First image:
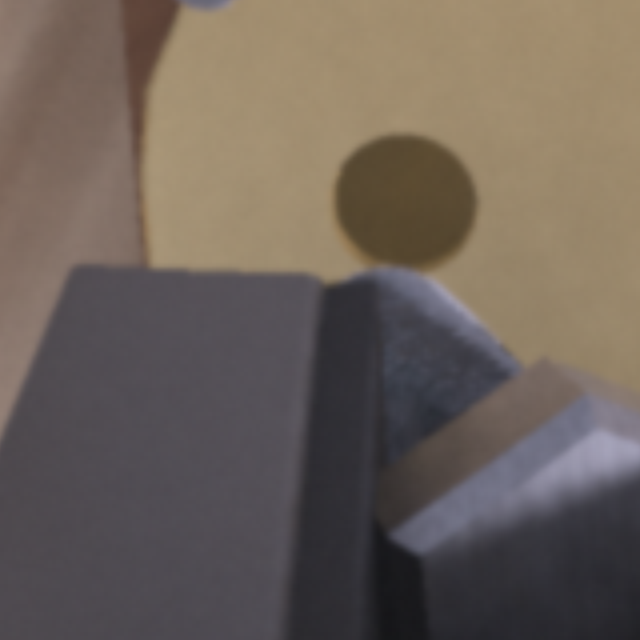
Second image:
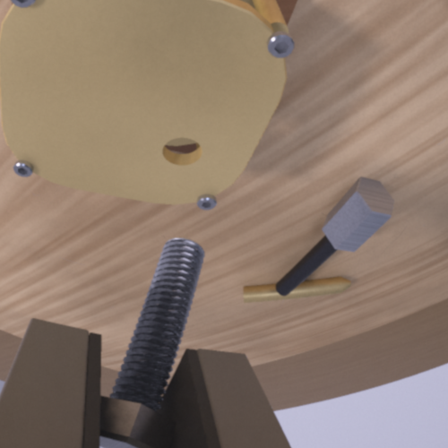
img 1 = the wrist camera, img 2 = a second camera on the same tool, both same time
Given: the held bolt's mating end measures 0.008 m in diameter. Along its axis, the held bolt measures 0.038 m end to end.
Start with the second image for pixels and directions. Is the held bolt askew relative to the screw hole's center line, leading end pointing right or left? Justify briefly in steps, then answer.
Leading end at (184, 249)
30 mm back along its center line: (135, 401)
If it were straight, that would be at (175, 412)
The difference has a component of 40.8 px left
At about 6.63 px/mm, that's 40.8 / 6.63 = 6.2 mm
Its tail end leans asin(6.2 / 30) = 12° that way, so its leading end points right
Answer: right

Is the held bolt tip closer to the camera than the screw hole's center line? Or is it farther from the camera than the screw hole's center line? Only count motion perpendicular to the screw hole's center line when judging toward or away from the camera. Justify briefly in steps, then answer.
Leading end at (184, 249), screw hole at (182, 152)
Gap along the axis ≈ 27.8 mm
Pushed straight in, it lands at (186, 143)
Its miss has a component of 8.2 px closer to the camera
Scale that way ≈ 3.08 px/mm
Offset = 8.2 / 3.08 = 2.7 mm
Answer: closer

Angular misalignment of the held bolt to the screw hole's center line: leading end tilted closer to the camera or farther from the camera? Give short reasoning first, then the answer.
If it were straight, the held bolt would be seen about 59° from end-on
It's seen about 54° from end-on
Its tail end leans 59 - 54 = 5° closer to the camera, so its leading end points farther from the camera
Answer: farther
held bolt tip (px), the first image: (382, 341)
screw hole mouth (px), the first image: (403, 205)
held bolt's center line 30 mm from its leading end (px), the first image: (544, 540)
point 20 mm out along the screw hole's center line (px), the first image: (388, 259)
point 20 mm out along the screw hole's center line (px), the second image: (180, 223)
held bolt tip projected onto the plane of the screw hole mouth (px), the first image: (404, 249)
